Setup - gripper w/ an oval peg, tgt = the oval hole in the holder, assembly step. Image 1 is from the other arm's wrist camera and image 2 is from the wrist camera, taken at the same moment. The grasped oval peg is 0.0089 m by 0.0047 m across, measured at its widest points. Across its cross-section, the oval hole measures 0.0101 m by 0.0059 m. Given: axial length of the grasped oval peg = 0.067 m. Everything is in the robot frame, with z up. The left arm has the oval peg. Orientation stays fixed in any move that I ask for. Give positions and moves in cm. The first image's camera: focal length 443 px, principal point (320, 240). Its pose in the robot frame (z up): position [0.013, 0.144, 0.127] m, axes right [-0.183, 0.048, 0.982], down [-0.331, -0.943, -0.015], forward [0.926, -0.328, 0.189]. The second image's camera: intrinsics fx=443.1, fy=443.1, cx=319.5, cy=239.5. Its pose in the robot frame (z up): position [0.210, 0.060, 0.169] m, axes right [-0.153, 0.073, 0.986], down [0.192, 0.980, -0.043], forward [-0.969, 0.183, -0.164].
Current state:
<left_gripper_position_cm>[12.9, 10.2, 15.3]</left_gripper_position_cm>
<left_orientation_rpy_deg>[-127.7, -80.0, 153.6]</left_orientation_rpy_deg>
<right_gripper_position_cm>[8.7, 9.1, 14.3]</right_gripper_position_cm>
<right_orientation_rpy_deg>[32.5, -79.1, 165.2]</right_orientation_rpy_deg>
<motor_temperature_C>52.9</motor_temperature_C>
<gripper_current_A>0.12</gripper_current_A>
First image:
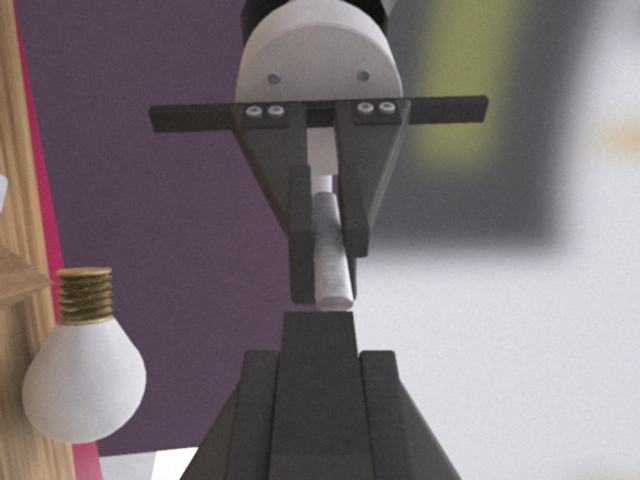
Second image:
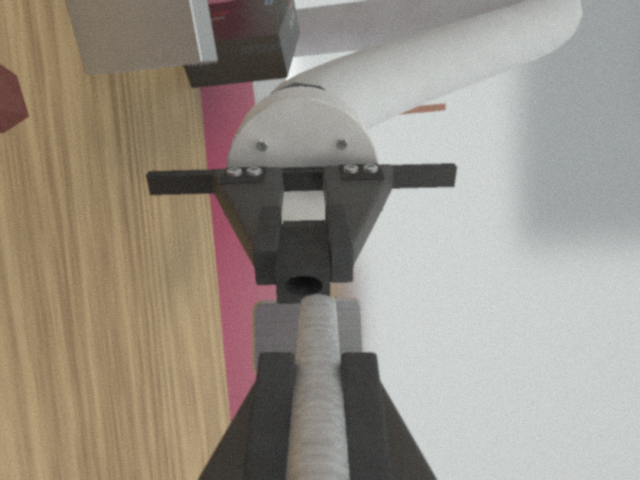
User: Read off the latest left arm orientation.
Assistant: [-127.7, -80.0, 153.6]
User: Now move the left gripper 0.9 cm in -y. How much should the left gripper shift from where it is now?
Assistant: [0.0, -0.9, 0.0]
